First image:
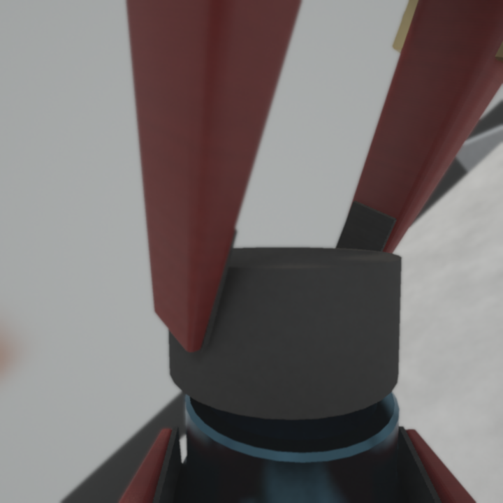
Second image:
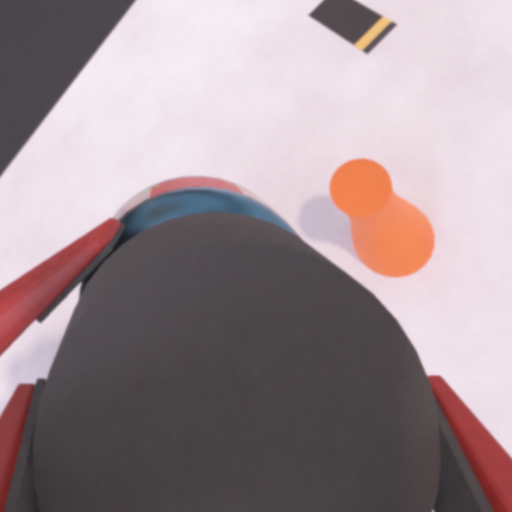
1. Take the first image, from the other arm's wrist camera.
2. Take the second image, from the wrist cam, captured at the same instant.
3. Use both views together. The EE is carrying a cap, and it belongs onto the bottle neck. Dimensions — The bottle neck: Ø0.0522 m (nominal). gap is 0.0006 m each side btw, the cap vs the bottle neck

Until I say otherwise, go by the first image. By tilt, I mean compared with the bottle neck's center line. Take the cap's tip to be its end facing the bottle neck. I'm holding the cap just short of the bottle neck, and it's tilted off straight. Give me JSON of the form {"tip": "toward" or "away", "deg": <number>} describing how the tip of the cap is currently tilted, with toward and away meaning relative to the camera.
{"tip": "toward", "deg": 2.0}
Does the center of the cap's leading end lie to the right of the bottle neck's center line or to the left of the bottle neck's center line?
Left
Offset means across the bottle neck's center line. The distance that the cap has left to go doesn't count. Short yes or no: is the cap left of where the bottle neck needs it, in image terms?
Yes
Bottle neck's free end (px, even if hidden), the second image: (213, 369)
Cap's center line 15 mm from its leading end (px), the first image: (280, 302)
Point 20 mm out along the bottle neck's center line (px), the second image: (223, 424)
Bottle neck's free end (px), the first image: (288, 385)
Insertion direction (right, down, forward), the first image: [0.00, 0.99, 0.11]
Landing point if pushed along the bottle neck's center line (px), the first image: (280, 381)
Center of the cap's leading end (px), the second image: (216, 367)
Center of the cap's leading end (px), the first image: (280, 359)
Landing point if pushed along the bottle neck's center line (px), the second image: (213, 353)
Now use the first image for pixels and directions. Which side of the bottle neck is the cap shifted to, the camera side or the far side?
The far side, 2.0 mm.
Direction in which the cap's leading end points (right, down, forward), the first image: [0.01, 1.00, 0.08]
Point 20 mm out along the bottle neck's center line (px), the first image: (289, 309)
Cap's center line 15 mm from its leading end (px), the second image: (227, 405)
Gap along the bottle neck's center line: 5.9 mm
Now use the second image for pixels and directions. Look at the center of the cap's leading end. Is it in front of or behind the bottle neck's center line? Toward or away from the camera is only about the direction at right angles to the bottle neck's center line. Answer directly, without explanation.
In front
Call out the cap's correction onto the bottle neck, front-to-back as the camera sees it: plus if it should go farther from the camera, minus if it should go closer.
+2.9 mm
